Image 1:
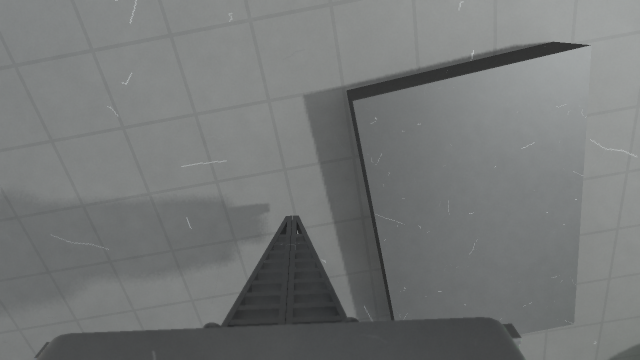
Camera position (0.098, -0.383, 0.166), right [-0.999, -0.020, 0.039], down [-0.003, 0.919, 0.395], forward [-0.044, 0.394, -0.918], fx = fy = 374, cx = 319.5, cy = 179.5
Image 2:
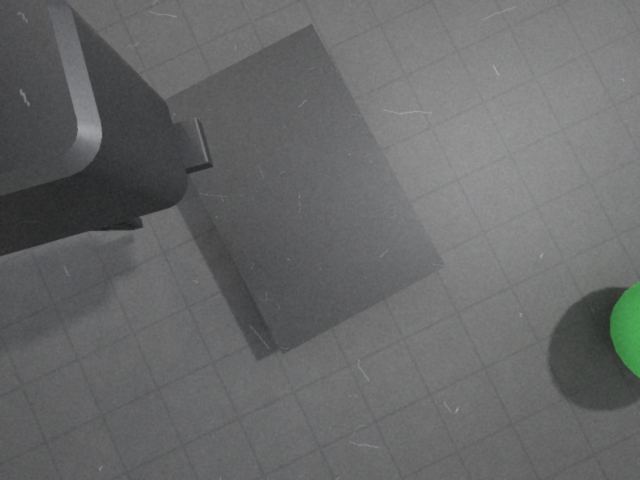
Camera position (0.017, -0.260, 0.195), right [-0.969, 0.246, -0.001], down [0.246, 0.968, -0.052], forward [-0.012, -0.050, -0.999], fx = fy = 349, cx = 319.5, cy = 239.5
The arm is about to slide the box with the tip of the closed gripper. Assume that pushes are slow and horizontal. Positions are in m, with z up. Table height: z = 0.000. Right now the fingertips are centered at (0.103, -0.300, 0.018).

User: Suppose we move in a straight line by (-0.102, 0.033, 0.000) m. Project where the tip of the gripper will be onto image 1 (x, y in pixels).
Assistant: (497, 277)

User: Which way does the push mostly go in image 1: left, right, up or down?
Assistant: right

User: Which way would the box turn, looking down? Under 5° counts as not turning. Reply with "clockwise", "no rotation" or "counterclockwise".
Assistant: counterclockwise
